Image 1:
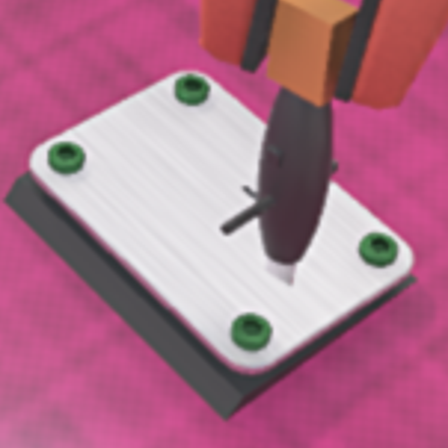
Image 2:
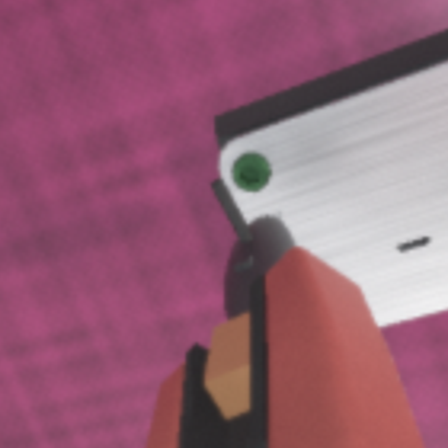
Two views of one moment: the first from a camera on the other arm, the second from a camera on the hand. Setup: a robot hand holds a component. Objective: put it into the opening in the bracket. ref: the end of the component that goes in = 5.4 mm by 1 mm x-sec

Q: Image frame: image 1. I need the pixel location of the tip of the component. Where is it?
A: (280, 277)
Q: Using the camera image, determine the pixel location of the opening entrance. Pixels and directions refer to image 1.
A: (255, 196)
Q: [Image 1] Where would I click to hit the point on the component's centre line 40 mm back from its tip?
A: (310, 52)
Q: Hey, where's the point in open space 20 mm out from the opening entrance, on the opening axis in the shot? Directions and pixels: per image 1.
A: (276, 108)
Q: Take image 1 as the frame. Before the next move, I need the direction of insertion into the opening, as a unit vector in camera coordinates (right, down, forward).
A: [-0.05, 0.62, 0.78]
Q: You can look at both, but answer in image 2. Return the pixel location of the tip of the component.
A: (267, 220)
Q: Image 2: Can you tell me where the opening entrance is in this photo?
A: (413, 244)
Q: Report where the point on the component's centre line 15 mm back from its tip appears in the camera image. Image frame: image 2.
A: (263, 260)
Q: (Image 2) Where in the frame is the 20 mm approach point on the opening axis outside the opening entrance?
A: (406, 303)
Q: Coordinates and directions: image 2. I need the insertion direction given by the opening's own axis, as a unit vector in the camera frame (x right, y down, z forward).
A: [0.20, -0.51, 0.83]
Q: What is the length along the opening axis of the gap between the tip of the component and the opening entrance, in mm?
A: 7.7 mm
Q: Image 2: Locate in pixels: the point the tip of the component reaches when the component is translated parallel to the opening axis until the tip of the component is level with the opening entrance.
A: (276, 201)
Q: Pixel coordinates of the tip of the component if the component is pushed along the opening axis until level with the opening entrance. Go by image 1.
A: (271, 309)
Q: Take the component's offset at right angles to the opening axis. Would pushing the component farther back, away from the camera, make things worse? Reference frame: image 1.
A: No
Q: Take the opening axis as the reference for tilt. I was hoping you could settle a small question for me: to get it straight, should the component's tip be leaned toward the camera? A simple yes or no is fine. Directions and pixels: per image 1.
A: No
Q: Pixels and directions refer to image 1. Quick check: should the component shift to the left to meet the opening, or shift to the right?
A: It should shift to the left.
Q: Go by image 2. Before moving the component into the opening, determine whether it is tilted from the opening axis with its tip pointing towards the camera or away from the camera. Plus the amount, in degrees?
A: Away, 3°
